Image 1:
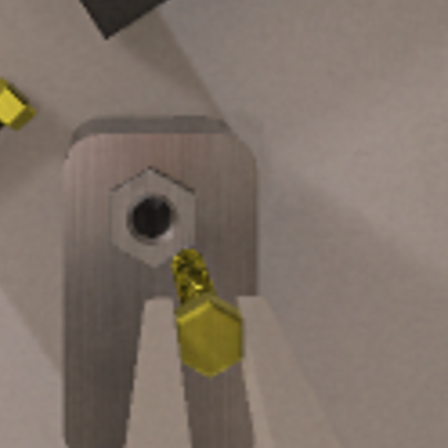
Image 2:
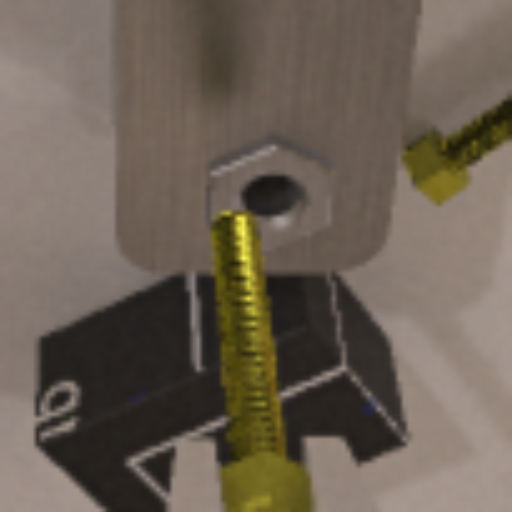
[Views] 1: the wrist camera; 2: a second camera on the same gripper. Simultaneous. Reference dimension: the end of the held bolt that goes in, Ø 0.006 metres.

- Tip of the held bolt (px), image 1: (187, 264)
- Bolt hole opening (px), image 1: (152, 219)
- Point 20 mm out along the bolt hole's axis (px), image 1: (157, 242)
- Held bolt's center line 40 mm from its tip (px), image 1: (207, 331)
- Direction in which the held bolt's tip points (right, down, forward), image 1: [-0.03, -0.02, 1.00]
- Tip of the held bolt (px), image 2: (234, 225)
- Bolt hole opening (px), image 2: (270, 201)
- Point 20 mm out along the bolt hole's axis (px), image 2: (285, 314)
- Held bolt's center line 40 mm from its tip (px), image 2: (263, 496)
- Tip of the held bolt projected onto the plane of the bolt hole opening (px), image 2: (228, 167)
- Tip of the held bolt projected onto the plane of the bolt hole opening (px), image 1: (183, 250)
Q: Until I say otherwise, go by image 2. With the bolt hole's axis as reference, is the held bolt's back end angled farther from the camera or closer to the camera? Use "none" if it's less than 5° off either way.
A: none
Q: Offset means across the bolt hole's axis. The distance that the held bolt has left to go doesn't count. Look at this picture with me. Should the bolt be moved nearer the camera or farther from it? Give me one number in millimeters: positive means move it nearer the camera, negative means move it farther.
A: -6.7 mm
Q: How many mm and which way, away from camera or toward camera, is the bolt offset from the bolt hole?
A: 6.7 mm toward the camera.
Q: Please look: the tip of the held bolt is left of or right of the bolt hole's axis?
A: Left
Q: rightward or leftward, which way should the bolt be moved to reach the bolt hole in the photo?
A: rightward
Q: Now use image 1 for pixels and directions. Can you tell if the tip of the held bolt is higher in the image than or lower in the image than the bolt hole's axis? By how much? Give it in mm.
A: Lower, 6.0 mm
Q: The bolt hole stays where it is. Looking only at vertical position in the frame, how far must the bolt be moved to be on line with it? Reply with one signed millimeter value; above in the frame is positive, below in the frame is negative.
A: +6.0 mm
